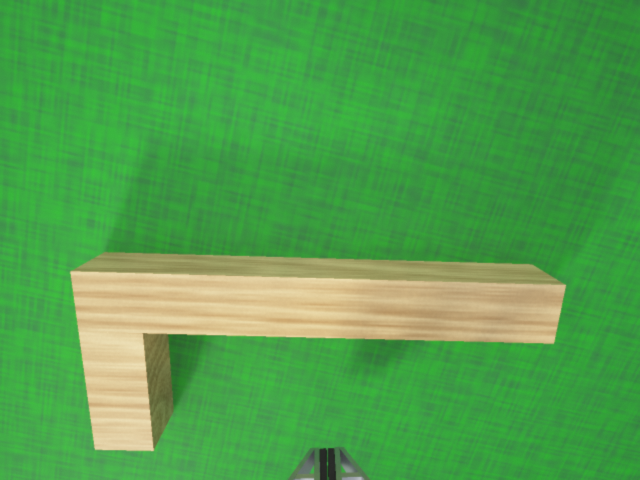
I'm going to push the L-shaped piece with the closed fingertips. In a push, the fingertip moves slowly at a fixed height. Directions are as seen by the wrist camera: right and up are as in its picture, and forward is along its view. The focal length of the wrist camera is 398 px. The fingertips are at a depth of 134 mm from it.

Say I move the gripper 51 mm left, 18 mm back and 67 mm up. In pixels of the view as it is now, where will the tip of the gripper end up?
(150, 257)

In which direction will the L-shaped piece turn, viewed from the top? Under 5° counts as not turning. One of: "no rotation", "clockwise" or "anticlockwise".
clockwise
